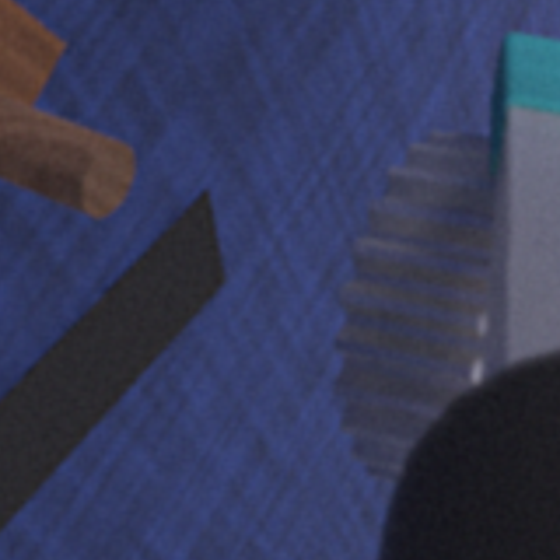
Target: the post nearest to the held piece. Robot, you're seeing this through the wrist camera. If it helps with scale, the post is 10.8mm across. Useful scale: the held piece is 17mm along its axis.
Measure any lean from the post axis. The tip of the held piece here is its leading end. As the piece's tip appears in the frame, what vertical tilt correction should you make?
Tip tilted up

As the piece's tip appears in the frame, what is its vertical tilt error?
Tip tilted down

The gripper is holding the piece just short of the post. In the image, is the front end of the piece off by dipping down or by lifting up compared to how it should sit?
down

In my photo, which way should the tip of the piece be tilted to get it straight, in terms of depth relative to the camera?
Toward the camera

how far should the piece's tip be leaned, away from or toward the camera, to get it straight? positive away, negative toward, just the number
-5°

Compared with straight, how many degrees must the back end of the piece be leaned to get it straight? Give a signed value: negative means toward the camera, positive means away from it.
+5°

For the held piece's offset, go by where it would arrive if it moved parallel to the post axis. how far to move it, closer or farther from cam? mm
farther, 3.7 mm

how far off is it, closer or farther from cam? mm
closer, 3.7 mm

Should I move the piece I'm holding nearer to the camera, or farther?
I should move it farther.
